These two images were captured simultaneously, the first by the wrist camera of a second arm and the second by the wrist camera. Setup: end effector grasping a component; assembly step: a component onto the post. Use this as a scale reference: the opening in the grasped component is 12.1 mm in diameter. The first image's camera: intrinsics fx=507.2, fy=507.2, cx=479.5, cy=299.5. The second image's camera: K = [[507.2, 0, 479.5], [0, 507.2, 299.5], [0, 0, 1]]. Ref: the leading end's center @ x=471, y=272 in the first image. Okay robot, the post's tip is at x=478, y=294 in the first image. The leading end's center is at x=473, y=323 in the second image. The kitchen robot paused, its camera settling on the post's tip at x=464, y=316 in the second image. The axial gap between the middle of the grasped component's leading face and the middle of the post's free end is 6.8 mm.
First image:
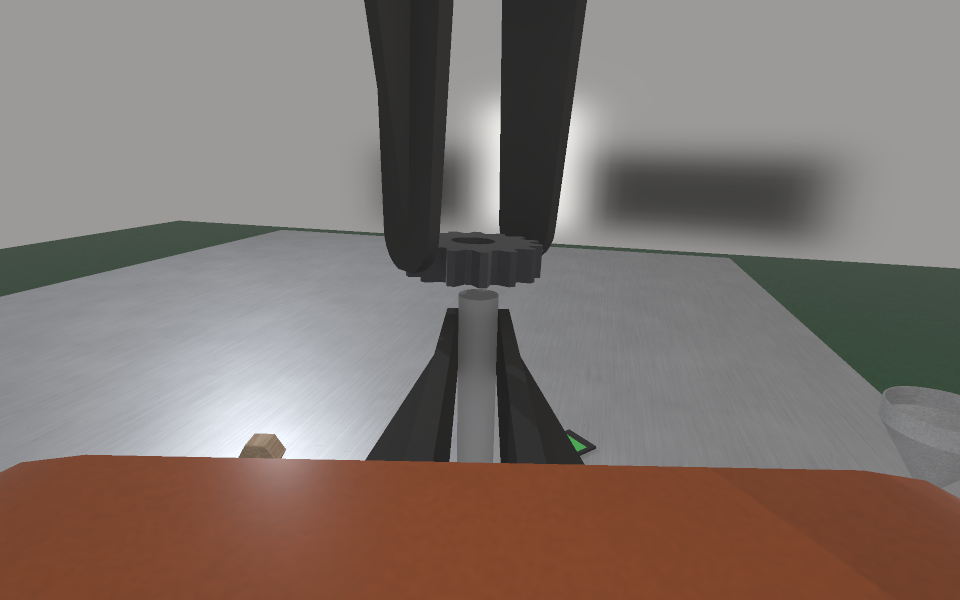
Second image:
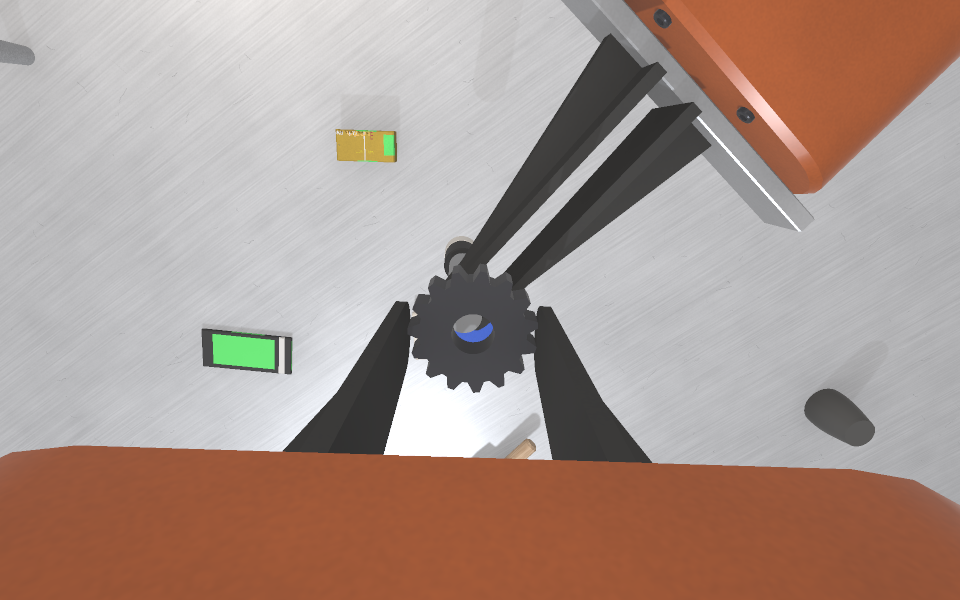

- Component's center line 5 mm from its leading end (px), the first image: x=472, y=253
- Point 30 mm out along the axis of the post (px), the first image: x=480, y=184
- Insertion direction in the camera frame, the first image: [-0.02, 0.96, 0.29]
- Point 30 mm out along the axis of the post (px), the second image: x=465, y=356
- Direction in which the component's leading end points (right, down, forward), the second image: [0.00, -0.32, 0.95]
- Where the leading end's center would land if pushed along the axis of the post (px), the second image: x=472, y=315
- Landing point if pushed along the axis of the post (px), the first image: x=471, y=296
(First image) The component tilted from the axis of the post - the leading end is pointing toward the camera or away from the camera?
Toward
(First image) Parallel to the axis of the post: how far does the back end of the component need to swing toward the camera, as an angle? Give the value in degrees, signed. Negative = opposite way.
2.1
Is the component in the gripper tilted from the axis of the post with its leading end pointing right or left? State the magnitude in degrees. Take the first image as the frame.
Left, 1.3 degrees
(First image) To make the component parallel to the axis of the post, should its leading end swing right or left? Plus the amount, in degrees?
Right, 1.3 degrees
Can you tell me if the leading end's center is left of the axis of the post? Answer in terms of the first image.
Yes
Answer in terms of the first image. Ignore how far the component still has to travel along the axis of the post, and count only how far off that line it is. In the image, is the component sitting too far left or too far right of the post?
Left
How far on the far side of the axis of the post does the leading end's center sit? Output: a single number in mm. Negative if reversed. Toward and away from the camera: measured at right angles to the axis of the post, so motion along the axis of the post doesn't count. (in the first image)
-1.9
